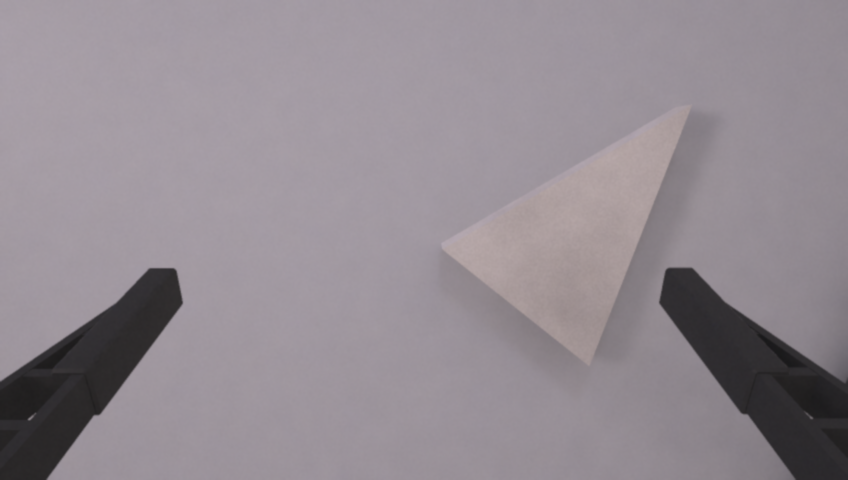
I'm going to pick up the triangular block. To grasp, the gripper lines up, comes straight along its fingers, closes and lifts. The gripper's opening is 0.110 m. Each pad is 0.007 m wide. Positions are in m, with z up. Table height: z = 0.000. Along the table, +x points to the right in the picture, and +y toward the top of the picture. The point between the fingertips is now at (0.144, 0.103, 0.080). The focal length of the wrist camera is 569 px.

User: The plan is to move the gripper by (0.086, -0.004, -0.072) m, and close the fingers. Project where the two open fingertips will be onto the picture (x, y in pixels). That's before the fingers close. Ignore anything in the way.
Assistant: (509, 248) and (818, 248)

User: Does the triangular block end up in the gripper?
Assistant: No.
